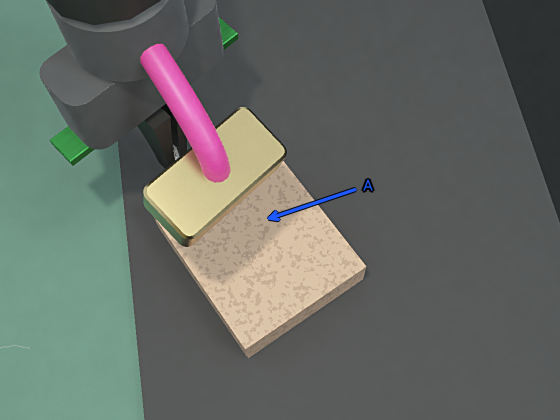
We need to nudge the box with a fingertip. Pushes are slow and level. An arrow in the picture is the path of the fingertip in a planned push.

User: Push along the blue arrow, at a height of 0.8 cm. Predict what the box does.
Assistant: It slides, and turns counterclockwise by about 15° (seen from above).
